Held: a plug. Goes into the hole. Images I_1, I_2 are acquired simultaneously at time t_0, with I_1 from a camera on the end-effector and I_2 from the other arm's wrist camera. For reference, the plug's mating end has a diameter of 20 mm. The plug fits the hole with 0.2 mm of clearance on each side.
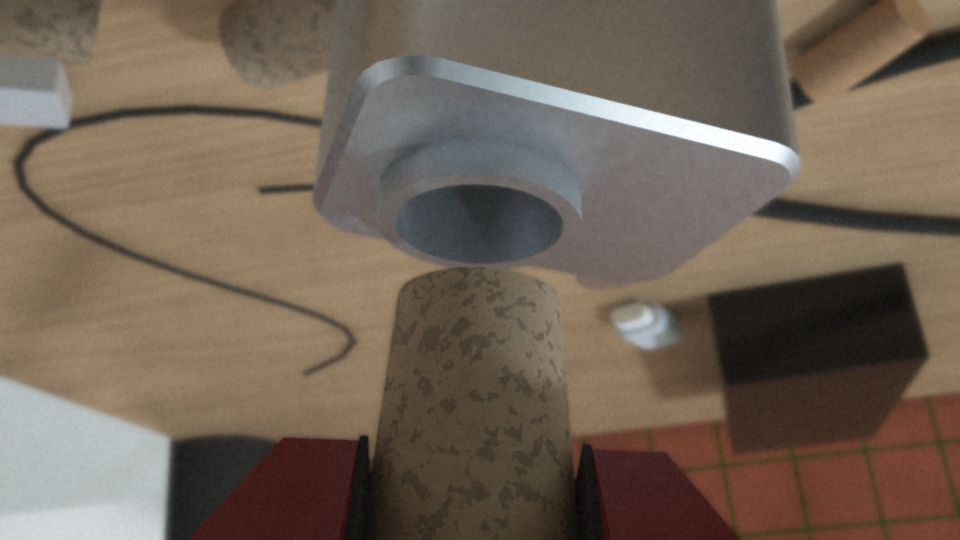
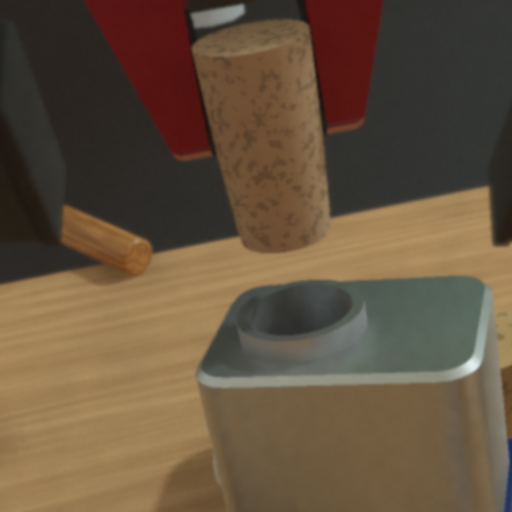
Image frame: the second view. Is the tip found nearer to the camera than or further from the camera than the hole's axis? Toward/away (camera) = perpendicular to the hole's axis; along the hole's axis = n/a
further

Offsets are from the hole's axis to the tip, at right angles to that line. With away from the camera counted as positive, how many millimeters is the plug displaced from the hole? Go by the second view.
7 mm

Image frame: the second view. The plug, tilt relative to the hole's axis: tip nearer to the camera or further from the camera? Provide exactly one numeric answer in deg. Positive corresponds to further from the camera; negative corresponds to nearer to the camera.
0
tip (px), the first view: (478, 301)
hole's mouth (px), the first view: (479, 227)
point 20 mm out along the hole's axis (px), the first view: (473, 386)
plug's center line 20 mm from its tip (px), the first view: (472, 489)
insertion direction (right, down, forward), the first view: [0.03, -0.91, 0.42]
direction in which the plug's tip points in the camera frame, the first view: [0.03, -0.91, 0.42]
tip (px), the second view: (285, 233)
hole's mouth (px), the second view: (299, 309)
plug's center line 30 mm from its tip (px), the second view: (258, 83)
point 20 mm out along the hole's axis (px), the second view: (282, 213)
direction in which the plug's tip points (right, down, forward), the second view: [0.17, 0.87, 0.46]
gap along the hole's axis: 13 mm
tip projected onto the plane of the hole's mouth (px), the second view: (296, 292)
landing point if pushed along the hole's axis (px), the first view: (482, 197)

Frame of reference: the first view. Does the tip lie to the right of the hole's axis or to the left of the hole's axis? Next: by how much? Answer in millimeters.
0 mm

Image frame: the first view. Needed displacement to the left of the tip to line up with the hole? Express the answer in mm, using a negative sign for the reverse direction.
0
